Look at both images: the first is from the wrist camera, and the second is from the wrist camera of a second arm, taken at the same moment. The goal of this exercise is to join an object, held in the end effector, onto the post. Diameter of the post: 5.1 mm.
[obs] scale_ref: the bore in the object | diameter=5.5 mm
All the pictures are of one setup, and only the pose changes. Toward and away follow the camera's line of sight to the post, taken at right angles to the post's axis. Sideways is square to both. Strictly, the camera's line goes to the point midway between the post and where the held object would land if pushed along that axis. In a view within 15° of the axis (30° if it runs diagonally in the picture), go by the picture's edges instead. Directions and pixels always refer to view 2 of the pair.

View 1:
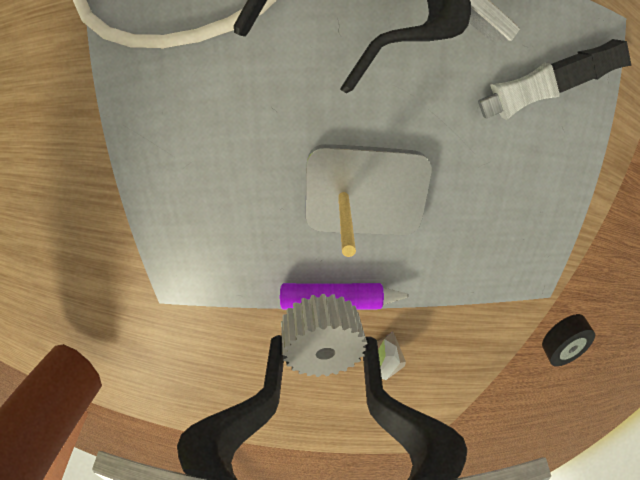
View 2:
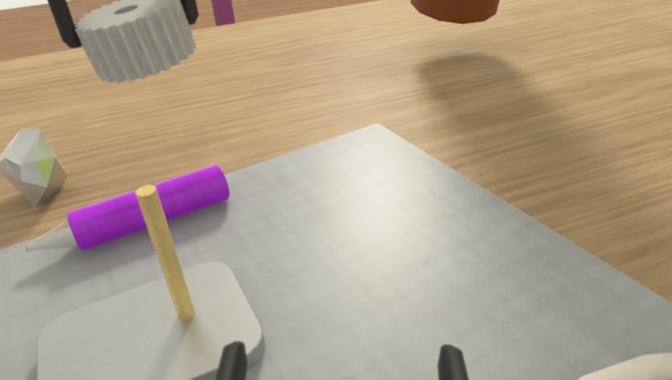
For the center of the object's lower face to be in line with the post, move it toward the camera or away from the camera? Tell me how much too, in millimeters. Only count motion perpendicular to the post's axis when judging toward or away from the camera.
toward, 5 mm
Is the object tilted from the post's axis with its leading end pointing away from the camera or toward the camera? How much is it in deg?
away, 1 degree
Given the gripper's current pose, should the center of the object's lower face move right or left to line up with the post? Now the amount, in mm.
left, 9 mm
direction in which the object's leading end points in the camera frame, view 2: [0.19, 0.78, 0.60]

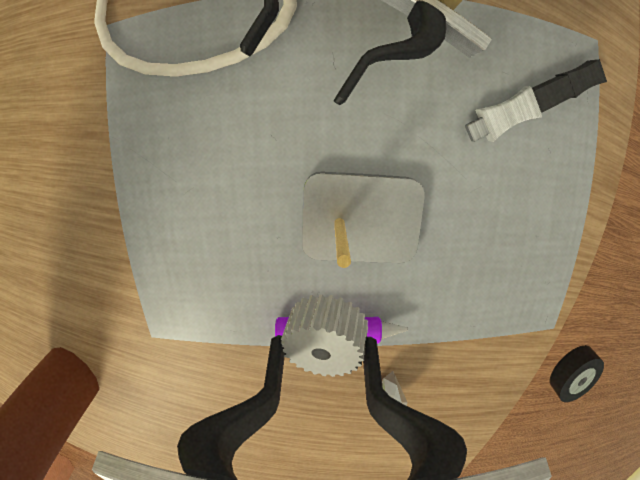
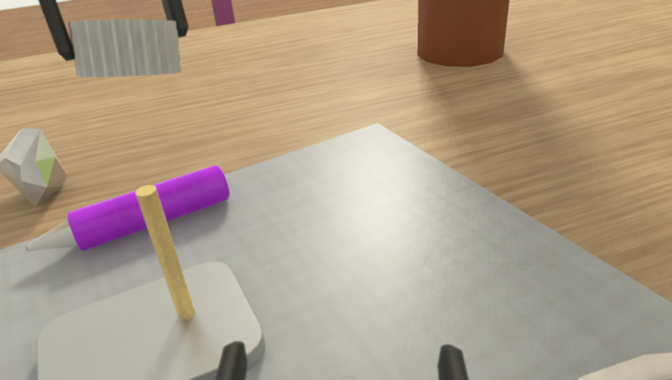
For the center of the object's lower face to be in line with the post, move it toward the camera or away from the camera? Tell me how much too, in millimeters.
toward, 8 mm
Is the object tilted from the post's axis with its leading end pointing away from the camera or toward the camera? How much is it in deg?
toward, 15 degrees
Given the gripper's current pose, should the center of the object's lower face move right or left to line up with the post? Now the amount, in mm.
left, 5 mm
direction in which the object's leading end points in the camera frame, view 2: [0.03, 0.96, 0.27]

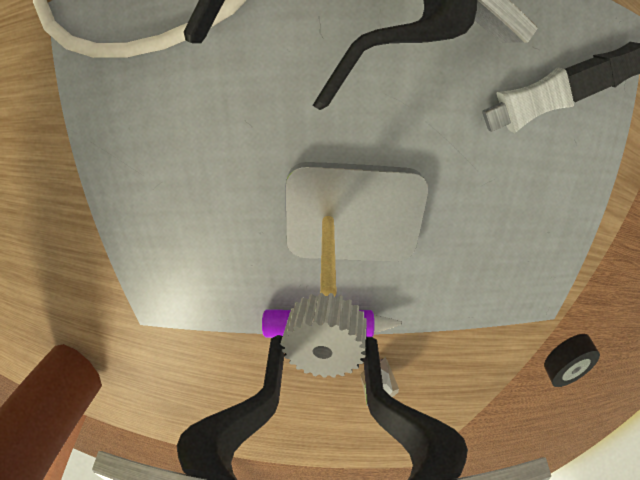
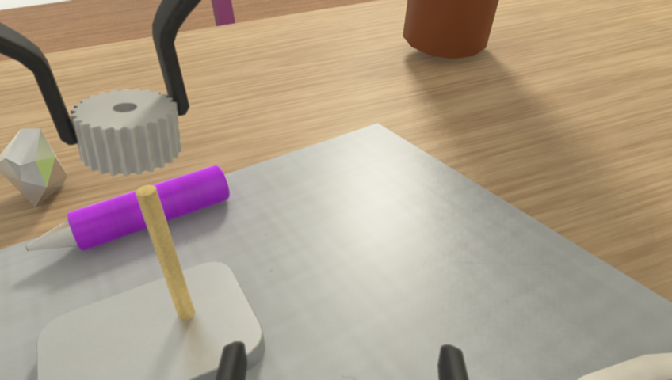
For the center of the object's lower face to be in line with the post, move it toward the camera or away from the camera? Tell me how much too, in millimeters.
toward, 3 mm
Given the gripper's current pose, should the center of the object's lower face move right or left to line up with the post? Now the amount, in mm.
0 mm
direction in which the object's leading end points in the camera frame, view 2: [-0.07, 0.83, 0.55]

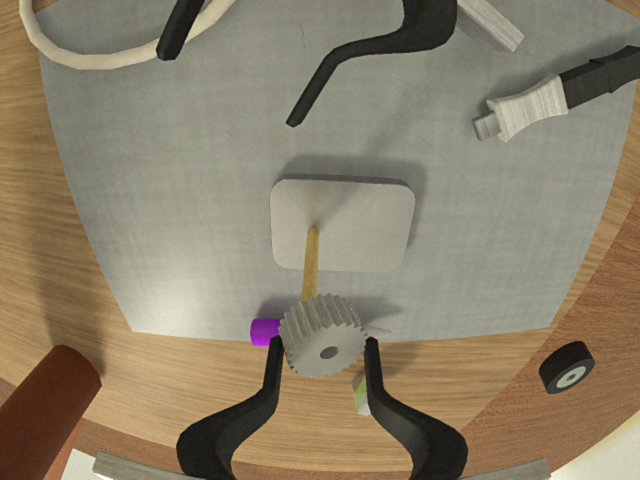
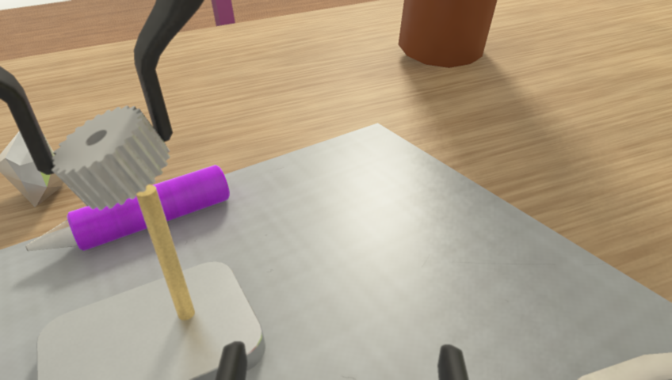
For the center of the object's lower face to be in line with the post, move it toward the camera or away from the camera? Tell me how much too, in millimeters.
away, 1 mm
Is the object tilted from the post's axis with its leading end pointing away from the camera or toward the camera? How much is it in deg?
away, 2 degrees
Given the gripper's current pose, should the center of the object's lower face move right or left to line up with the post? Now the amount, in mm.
right, 3 mm
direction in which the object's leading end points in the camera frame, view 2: [0.32, 0.68, 0.65]

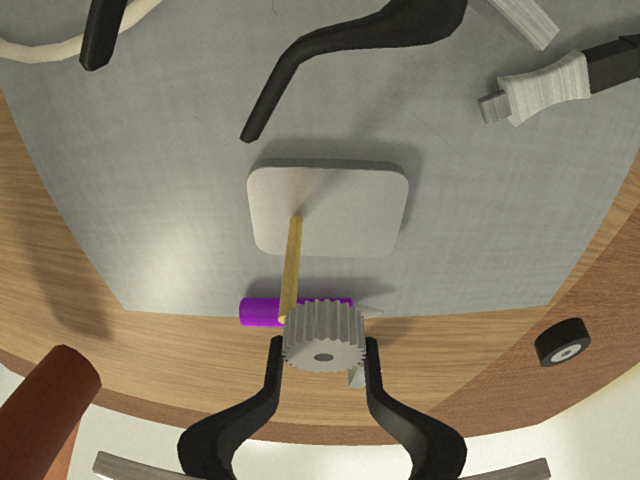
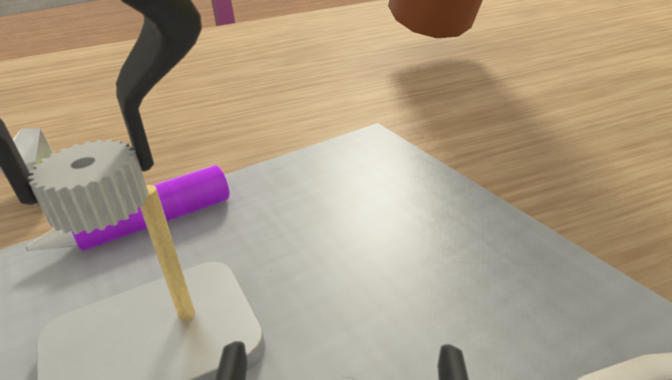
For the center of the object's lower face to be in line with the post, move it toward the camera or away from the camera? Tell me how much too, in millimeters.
0 mm
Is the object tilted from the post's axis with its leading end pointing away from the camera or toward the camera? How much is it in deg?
0 degrees
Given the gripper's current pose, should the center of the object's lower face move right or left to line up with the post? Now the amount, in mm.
right, 11 mm
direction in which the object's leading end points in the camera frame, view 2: [0.07, 0.83, 0.55]

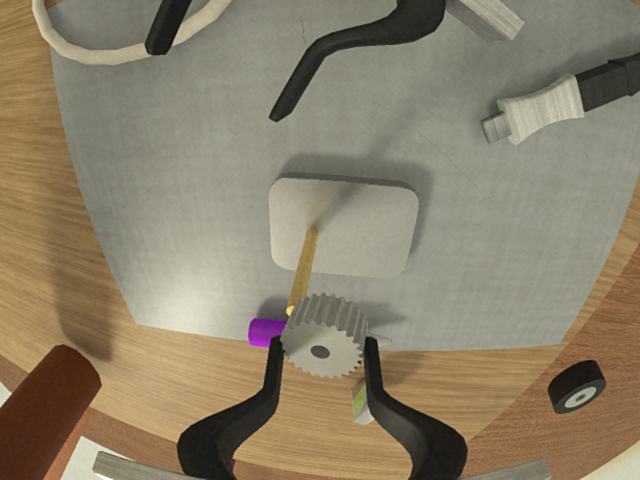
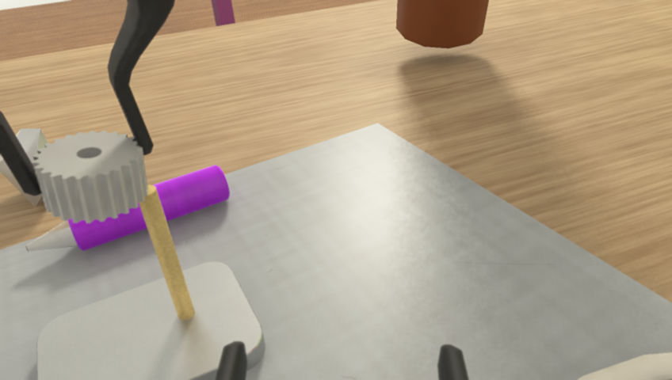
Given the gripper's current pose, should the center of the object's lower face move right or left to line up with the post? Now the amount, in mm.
right, 11 mm
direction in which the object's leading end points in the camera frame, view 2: [-0.08, 0.84, 0.54]
